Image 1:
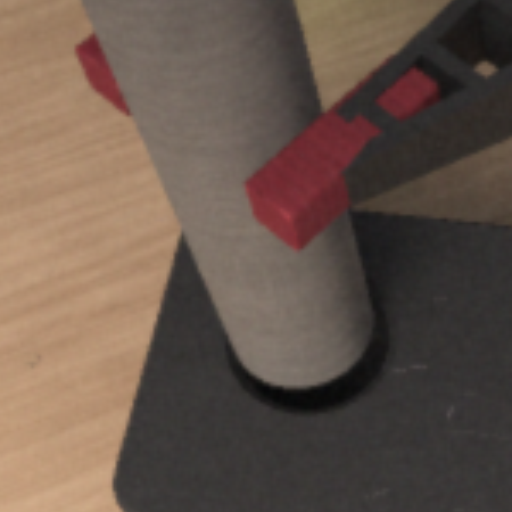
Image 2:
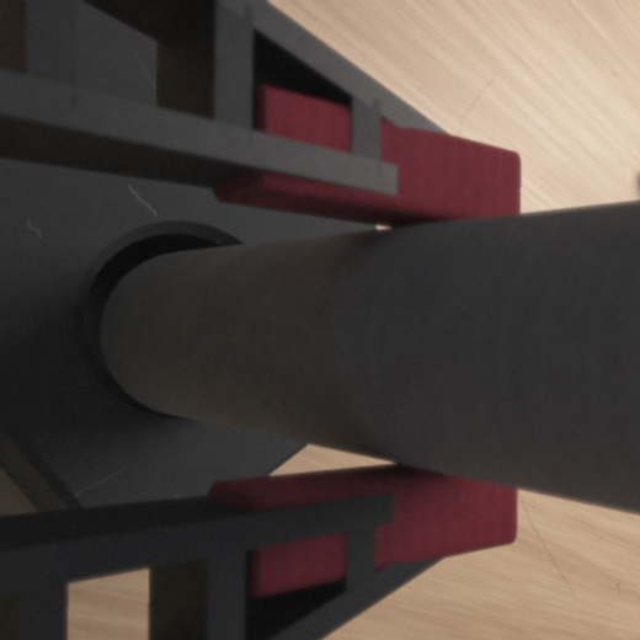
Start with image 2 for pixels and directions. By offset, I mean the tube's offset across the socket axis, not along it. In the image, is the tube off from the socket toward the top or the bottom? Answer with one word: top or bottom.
bottom

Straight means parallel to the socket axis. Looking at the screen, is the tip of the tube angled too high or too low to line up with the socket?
Too high

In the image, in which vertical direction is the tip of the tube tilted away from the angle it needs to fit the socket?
Up

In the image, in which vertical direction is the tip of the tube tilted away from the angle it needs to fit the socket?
Up
